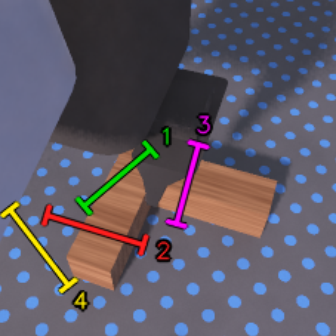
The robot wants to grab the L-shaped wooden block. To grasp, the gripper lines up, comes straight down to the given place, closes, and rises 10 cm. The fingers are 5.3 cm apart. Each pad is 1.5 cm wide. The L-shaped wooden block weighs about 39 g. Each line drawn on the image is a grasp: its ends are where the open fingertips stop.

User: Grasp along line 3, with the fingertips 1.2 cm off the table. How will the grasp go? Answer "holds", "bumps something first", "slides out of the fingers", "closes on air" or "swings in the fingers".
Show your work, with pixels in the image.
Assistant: Open fingertips: (176, 223) and (198, 144)
Way in: clear.
The fingers overlap it by 1.0 cm from their tips.
Width at the pads: 2.2 cm
Once gripped, the pads press on it head-on.
Weight: about 39 g
Center of mass: (162, 202), 1.7 cm horizontally from the middle of where it's gripped
The pads can hold that.
Answer: holds
